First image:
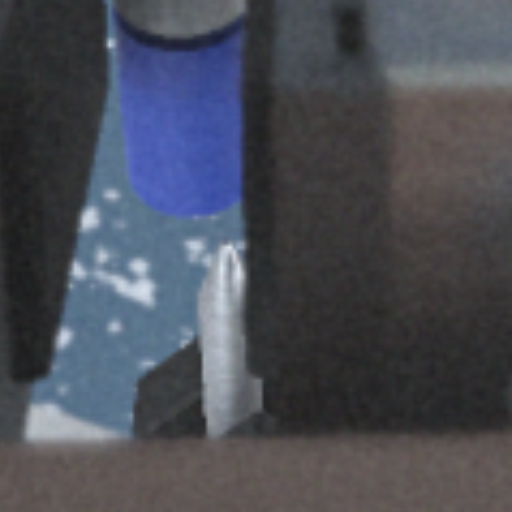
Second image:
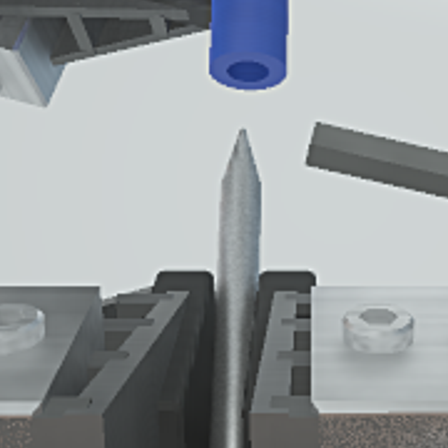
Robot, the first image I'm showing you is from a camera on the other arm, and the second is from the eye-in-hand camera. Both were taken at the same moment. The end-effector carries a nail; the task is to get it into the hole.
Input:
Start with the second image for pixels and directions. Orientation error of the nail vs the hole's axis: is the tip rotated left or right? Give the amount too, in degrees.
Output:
0°
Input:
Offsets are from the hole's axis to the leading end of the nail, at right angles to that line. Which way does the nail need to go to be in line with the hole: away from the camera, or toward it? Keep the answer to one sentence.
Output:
It needs to go away from the camera.
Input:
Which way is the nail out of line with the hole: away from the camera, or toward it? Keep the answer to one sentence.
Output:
It is out of line toward the camera.
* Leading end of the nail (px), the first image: (225, 241)
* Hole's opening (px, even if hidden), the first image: (194, 161)
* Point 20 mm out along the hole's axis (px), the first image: (205, 327)
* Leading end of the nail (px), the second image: (243, 129)
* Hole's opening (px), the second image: (248, 71)
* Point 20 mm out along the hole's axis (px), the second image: (243, 225)
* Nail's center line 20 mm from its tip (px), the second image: (237, 295)
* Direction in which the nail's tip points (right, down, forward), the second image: [-0.01, -0.93, 0.38]
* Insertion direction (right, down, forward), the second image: [-0.01, -0.93, 0.38]
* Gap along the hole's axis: 0.89 cm
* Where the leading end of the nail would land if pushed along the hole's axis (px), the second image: (245, 63)
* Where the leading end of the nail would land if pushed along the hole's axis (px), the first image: (222, 163)
